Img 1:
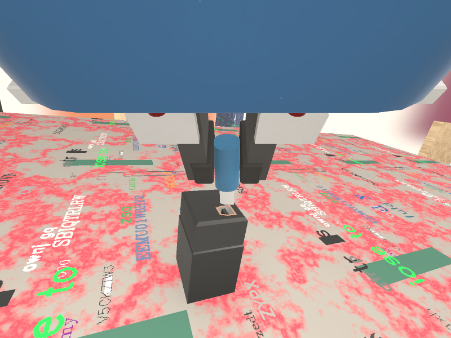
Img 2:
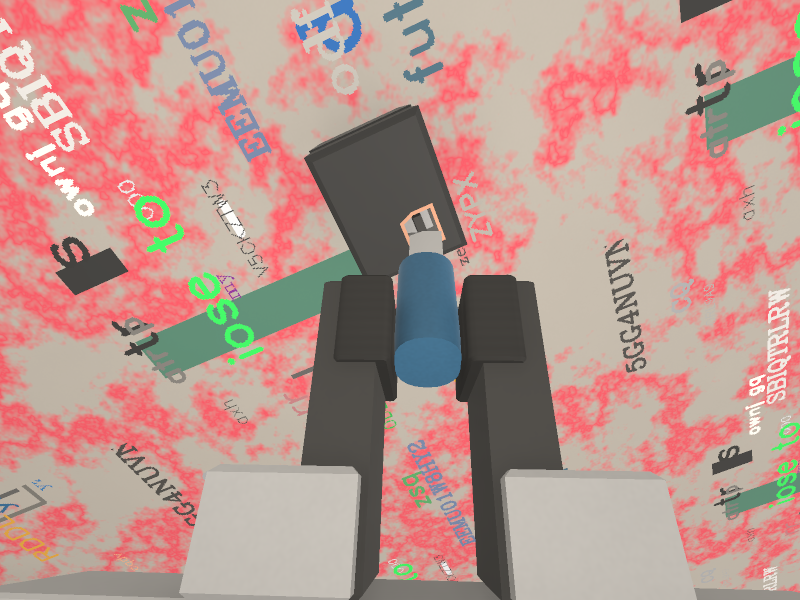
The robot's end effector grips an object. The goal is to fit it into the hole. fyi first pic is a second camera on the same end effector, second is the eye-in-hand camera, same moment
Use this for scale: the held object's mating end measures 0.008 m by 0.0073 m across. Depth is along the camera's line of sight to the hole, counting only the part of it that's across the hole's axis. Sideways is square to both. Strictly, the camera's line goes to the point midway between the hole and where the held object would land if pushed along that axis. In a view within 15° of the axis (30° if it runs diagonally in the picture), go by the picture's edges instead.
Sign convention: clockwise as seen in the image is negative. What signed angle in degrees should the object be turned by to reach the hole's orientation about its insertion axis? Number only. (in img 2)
20.4
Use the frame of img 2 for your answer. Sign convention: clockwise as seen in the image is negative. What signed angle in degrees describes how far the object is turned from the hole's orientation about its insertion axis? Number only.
-20.4
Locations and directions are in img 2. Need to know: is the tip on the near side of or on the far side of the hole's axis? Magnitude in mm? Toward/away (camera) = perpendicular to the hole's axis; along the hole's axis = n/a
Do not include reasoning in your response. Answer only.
far side, 1.5 mm
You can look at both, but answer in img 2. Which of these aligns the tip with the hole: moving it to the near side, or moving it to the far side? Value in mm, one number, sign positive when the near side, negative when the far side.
1.5
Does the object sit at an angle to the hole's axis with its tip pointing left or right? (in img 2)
right
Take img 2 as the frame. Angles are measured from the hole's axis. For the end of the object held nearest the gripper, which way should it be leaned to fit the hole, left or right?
right
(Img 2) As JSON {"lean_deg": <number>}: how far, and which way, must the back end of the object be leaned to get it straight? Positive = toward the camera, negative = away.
{"lean_deg": 12.1}
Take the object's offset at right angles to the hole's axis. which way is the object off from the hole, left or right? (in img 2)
left
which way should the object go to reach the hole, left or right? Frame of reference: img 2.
right
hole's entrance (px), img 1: (225, 210)
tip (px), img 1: (226, 199)
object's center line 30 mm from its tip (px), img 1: (226, 153)
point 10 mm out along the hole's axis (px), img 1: (228, 194)
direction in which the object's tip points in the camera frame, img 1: [0.00, 0.77, 0.64]
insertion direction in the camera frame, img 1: [-0.14, 0.92, 0.37]
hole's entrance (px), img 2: (422, 228)
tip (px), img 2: (425, 245)
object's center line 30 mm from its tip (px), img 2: (427, 338)
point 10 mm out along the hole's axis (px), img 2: (428, 239)
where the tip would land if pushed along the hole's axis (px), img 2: (420, 236)
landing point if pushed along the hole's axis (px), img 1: (224, 212)
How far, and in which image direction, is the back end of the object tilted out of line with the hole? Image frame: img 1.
6.2° to the left
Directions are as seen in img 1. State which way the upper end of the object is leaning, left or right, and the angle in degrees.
Left, 6.2 degrees
